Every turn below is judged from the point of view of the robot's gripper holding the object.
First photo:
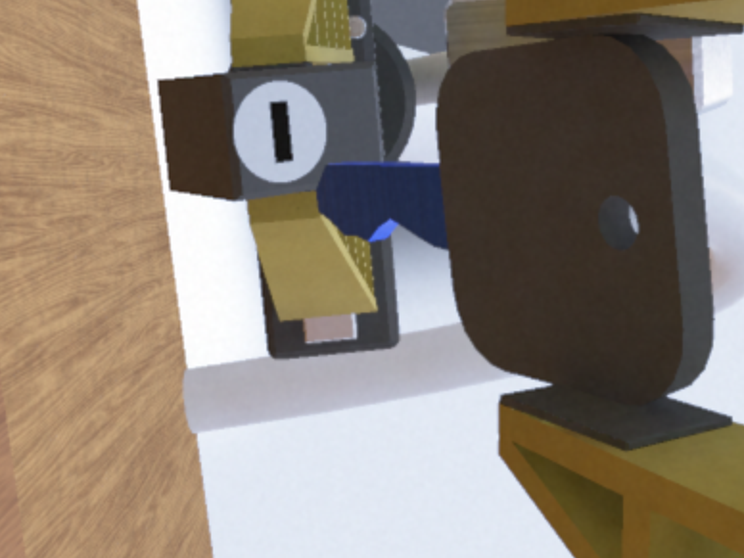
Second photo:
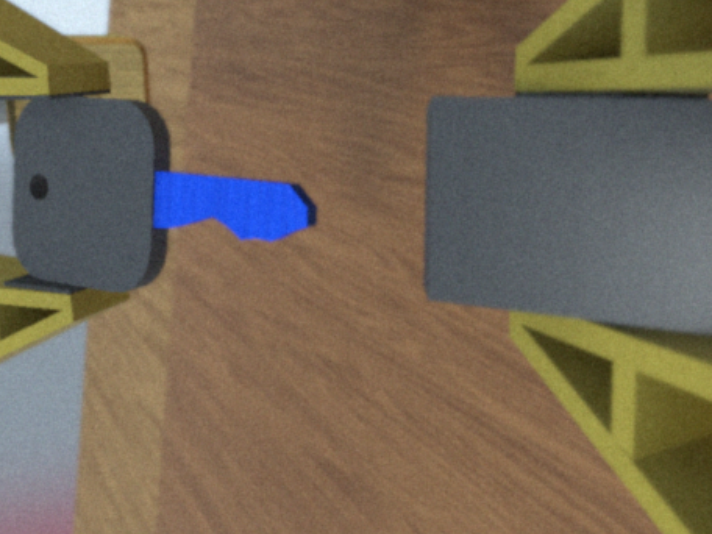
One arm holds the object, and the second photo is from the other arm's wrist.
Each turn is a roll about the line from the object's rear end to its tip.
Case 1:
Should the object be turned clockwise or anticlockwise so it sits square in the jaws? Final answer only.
Clockwise

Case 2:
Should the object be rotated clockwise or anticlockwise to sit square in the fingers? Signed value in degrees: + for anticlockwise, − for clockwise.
-6.8
